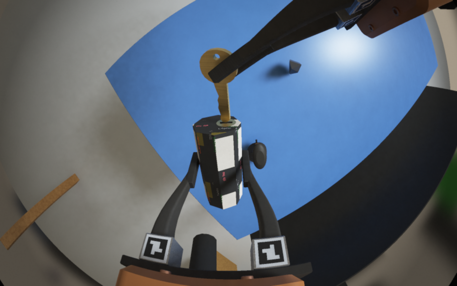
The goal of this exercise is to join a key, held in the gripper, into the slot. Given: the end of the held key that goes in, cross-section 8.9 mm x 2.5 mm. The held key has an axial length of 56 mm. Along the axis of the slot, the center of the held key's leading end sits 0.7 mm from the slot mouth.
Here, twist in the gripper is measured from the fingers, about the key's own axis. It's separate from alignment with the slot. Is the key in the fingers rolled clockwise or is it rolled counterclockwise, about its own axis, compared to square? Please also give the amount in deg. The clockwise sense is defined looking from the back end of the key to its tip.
Can't tell exactly from this view: somewhere between 16° clockwise and 24° counterclockwise. A closer look or another angle would help.

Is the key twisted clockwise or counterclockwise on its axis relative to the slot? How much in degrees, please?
Hard to tell from this view: probably between 28° clockwise and 12° counterclockwise. I'd look again from closer, or from another side.

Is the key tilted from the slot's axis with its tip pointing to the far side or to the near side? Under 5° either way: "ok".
far side

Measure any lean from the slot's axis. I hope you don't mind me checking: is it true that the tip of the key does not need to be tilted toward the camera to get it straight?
No

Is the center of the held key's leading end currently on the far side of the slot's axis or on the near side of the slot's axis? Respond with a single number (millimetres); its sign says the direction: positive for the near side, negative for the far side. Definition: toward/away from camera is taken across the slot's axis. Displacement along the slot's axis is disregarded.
-1

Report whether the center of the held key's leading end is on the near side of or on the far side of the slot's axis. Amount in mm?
far side, 1 mm

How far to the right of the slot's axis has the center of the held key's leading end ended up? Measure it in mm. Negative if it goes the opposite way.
-1

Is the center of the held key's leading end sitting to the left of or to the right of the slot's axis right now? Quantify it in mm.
left, 1 mm

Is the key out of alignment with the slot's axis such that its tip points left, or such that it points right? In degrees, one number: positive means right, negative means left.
1
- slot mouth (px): (226, 122)
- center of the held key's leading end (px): (224, 121)
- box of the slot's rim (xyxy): [219, 121, 232, 123]
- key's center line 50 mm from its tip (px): (217, 59)
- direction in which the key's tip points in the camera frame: [0.07, 0.64, 0.77]
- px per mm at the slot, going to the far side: 0.5
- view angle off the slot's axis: 67°
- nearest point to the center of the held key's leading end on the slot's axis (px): (226, 121)
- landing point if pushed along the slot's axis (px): (224, 122)
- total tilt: 21°
